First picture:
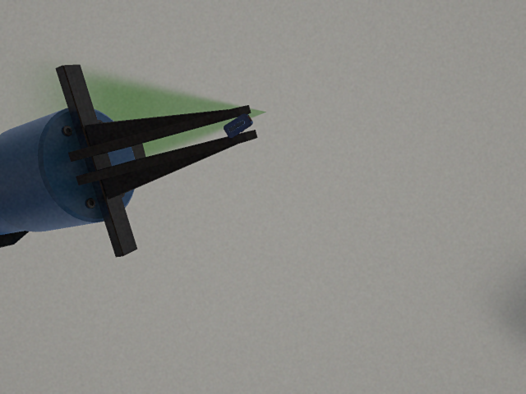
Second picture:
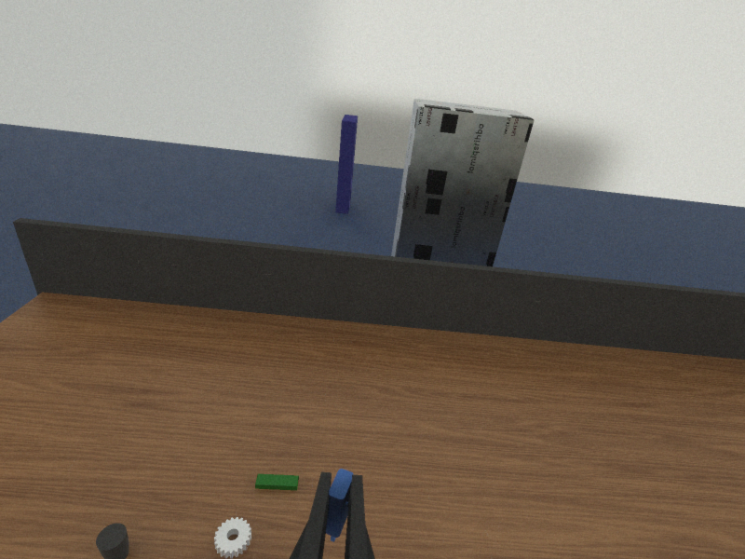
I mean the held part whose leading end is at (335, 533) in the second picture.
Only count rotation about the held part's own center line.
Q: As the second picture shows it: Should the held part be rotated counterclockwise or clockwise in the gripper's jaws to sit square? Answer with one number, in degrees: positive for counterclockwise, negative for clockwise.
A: 17
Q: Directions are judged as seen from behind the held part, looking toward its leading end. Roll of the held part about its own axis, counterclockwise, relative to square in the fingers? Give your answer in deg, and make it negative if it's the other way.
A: -17
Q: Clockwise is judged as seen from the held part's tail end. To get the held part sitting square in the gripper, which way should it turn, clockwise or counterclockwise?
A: counterclockwise
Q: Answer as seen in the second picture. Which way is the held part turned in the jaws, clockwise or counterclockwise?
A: clockwise
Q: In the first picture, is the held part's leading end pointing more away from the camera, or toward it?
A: toward
